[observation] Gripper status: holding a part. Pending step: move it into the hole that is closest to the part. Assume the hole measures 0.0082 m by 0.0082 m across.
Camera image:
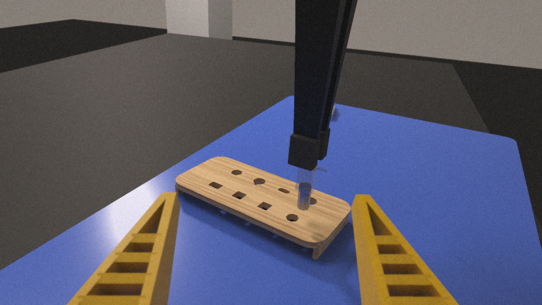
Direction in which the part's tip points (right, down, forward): [-0.05, 0.90, 0.44]
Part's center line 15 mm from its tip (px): (305,187)
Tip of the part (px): (303,207)
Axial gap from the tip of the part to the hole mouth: 10.7 mm

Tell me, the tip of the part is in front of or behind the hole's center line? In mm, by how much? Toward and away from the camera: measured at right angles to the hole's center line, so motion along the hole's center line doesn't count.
2.5 mm in front

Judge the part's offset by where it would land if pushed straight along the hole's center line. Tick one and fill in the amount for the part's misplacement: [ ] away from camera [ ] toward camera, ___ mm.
Toward camera, 2.5 mm
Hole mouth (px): (292,217)
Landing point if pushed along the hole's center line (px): (301,220)
